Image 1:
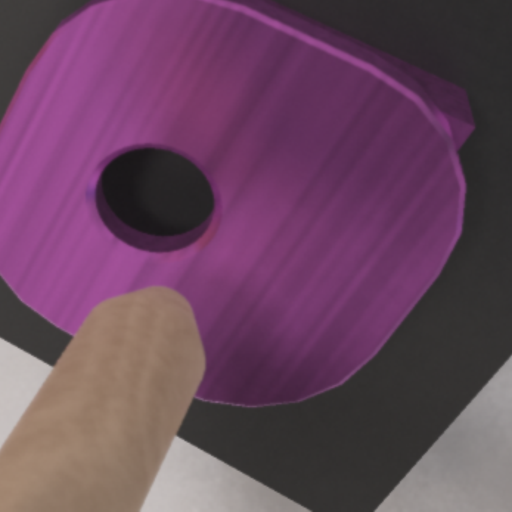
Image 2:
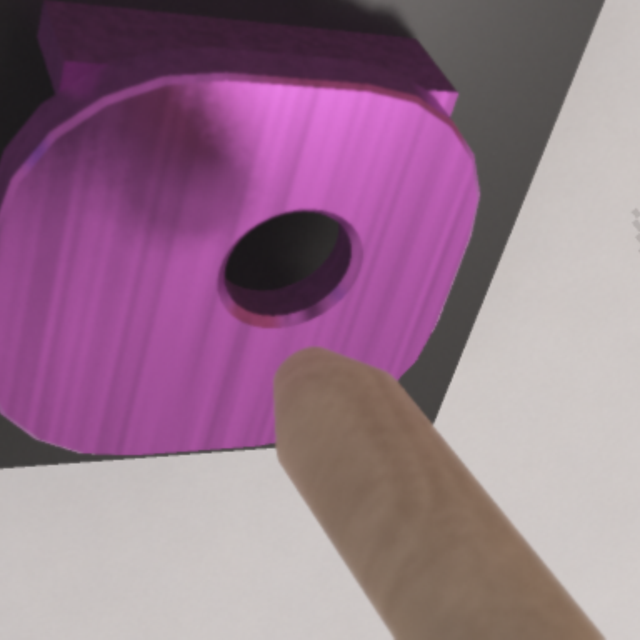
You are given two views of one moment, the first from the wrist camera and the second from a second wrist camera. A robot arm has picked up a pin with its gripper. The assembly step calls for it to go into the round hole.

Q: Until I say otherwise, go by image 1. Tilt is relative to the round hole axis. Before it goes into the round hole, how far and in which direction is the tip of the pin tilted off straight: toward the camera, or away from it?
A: 4° toward the camera

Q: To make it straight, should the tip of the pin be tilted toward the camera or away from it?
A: The tip should be tilted 4° away from the camera.

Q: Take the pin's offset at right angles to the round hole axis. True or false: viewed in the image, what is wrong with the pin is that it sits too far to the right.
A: True

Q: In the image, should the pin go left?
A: Yes

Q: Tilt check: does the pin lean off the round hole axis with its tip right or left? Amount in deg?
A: Right, 8°

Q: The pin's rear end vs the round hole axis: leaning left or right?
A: Left

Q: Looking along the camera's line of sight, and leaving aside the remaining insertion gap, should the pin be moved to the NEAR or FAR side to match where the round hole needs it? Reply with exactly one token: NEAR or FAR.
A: NEAR
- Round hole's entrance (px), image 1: (152, 204)
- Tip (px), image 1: (163, 311)
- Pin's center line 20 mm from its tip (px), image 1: (72, 473)
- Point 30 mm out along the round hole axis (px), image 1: (84, 404)
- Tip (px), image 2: (304, 374)
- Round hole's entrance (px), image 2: (291, 270)
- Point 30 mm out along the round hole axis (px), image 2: (443, 583)
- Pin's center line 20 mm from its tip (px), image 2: (459, 587)
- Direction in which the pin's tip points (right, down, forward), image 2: [-0.52, -0.50, 0.69]
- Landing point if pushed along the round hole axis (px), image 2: (250, 256)
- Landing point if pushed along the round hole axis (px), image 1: (183, 235)

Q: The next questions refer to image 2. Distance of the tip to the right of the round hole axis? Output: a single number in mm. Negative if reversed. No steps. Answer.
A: -2.3

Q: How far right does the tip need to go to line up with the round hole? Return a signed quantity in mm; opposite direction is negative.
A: 2.3
